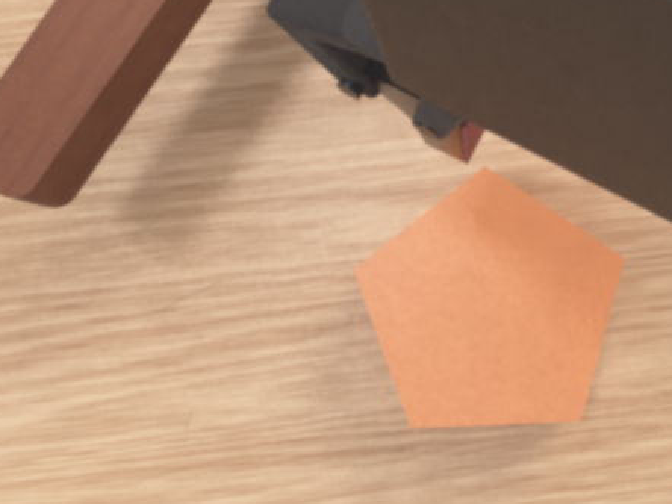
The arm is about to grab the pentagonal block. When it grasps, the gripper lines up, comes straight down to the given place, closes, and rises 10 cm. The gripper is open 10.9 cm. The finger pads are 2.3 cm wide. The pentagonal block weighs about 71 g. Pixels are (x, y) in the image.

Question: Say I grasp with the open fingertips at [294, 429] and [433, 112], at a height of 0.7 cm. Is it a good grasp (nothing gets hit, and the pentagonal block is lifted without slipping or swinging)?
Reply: No
